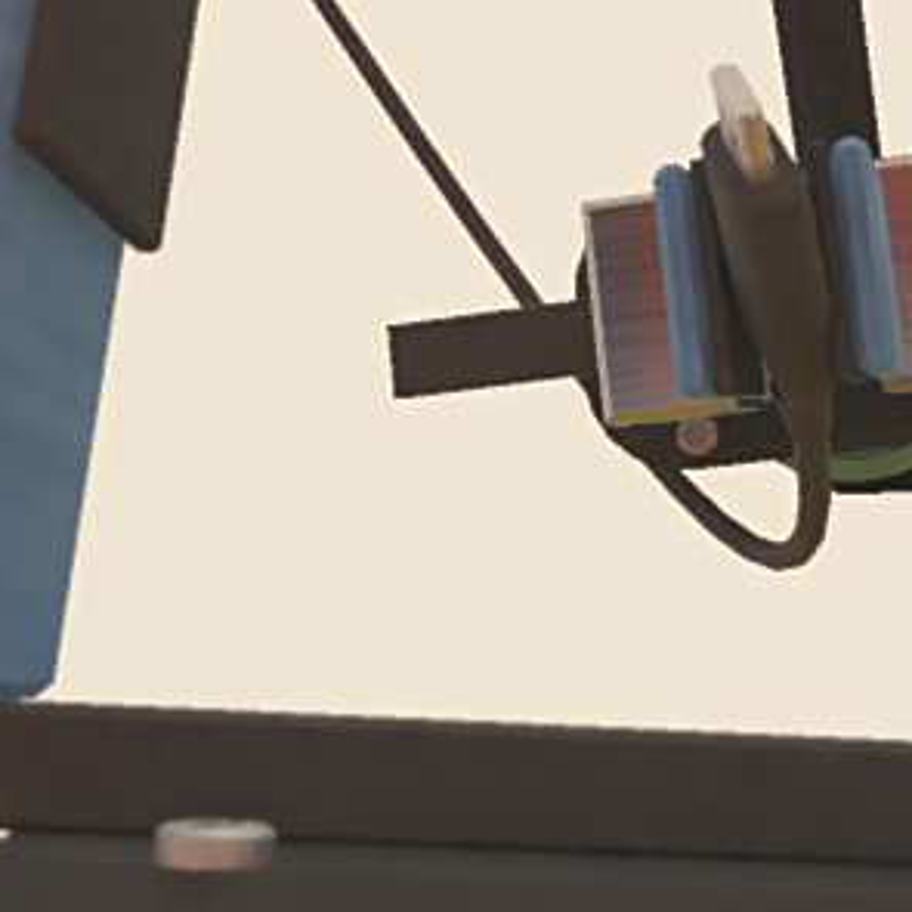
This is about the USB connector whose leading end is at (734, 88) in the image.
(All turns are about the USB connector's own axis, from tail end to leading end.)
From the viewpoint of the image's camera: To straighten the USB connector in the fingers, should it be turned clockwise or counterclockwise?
clockwise

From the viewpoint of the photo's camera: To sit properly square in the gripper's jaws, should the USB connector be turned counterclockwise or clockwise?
clockwise

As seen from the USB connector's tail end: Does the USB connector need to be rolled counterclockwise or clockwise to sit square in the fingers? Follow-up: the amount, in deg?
counterclockwise, 18°
